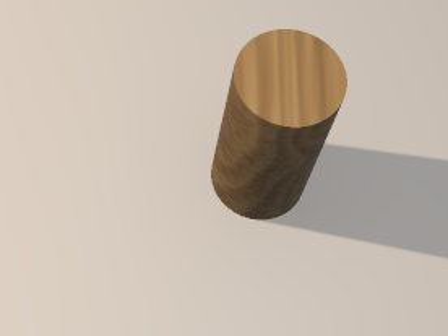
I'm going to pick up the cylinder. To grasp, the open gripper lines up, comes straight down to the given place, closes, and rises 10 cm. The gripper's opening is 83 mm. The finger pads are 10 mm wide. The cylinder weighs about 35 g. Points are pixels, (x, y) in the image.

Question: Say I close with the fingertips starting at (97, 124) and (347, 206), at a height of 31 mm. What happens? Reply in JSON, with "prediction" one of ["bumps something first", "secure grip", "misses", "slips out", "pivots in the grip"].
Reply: {"prediction": "slips out"}
